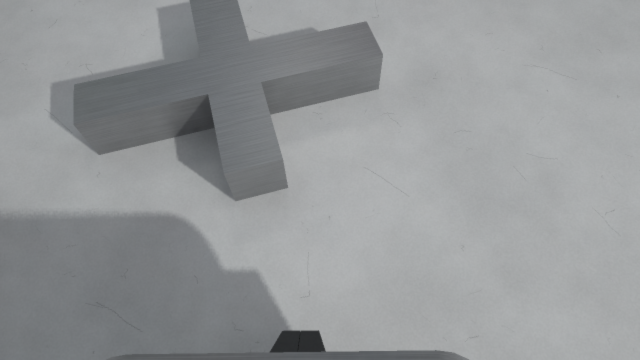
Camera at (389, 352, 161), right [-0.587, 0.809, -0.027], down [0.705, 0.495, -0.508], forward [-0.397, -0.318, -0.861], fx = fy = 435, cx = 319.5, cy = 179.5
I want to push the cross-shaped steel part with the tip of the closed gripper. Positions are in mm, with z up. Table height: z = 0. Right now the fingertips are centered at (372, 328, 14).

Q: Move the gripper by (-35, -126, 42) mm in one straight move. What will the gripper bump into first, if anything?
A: Nothing

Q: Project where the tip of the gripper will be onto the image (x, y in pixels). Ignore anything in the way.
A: (78, 23)

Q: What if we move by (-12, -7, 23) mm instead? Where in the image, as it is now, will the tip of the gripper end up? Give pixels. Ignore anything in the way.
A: (301, 273)
